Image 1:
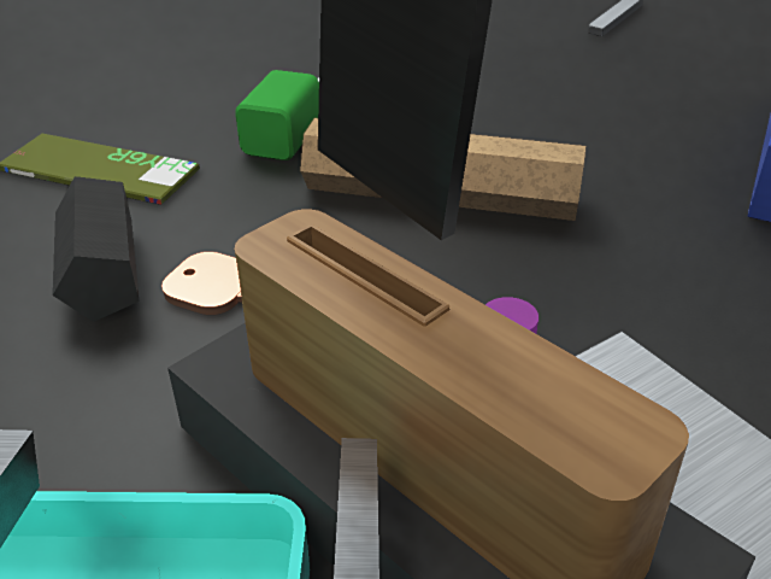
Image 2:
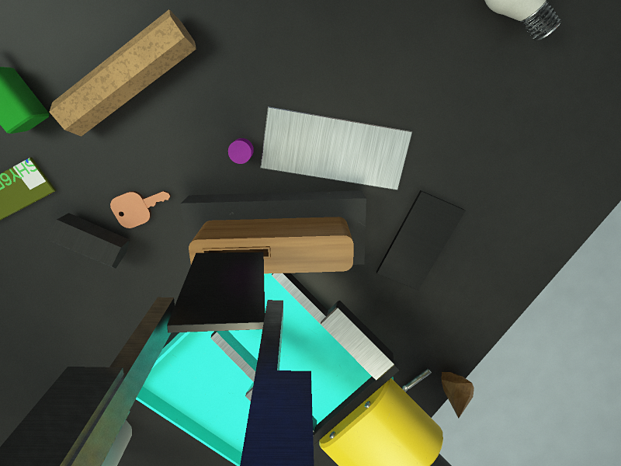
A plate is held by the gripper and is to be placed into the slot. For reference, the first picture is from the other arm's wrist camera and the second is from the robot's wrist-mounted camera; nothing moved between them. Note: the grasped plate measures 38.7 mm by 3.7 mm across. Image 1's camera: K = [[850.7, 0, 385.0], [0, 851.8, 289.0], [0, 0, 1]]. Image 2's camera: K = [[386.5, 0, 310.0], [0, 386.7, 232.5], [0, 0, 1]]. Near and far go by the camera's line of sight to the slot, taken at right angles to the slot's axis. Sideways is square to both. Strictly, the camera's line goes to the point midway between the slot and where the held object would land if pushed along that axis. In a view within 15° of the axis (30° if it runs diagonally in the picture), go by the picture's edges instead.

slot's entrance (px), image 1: [363, 268]
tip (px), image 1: [382, 190]
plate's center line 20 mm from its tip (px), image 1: [389, 104]
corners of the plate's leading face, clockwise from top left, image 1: [317, 150], [330, 145], [454, 234], [441, 241]
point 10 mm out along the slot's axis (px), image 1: [362, 229]
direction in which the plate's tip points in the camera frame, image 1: [-0.07, 0.74, 0.66]
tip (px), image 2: [230, 255]
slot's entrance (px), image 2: [236, 253]
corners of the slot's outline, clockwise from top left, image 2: [203, 250], [268, 248], [268, 256], [204, 258]
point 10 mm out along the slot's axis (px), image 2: [233, 260]
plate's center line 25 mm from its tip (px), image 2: [226, 273]
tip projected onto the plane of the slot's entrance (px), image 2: [234, 244]
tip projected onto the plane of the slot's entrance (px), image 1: [383, 255]

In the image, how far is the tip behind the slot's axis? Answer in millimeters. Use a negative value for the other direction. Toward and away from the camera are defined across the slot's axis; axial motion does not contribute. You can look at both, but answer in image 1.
5

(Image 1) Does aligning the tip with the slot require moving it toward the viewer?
yes

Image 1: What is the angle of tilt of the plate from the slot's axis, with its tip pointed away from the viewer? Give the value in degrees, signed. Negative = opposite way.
3.8

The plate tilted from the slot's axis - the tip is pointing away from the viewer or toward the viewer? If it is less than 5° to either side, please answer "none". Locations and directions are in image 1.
none

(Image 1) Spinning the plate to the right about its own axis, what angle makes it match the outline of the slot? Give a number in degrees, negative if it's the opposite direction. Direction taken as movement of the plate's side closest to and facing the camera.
3.6

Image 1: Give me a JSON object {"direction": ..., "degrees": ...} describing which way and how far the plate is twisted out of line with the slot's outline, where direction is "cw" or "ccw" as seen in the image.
{"direction": "cw", "degrees": 3.6}

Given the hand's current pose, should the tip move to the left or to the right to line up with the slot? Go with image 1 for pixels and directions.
left

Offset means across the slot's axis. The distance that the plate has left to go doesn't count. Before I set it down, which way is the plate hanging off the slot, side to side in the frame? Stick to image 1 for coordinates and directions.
Right

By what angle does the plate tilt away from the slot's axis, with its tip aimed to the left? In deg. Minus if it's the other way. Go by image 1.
4.7

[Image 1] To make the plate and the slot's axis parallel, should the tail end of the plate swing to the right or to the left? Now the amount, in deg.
left, 4.7°

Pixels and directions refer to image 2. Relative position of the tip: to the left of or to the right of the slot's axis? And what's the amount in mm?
left, 3 mm

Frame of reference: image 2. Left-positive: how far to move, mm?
-3 mm
